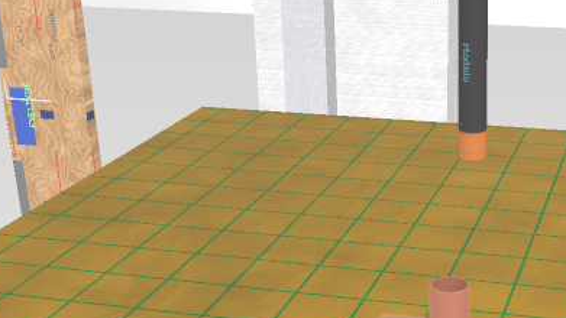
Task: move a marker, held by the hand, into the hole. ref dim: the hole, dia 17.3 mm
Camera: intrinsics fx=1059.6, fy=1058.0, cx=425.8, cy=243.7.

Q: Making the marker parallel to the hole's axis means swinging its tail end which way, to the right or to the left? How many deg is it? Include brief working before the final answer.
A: Bottom at (472, 158)
50 mm back along its center line: (472, 52)
If it were straight, that would be at (474, 51)
The difference has a component of 1.4 px to the left
At about 2.24 px/mm, that's 1.4 / 2.24 = 0.6 mm
Its tail end leans asin(0.6 / 50) = 1° that way, so its bottom points to the right
Final answer: 1° right
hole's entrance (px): (449, 284)
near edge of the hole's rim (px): (449, 291)
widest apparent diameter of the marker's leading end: 24 px
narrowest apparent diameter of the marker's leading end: 8 px
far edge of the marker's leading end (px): (472, 154)
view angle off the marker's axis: 71°
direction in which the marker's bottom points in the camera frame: [0.01, 0.91, 0.41]
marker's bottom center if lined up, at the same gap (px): (450, 159)
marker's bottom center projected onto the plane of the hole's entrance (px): (470, 282)
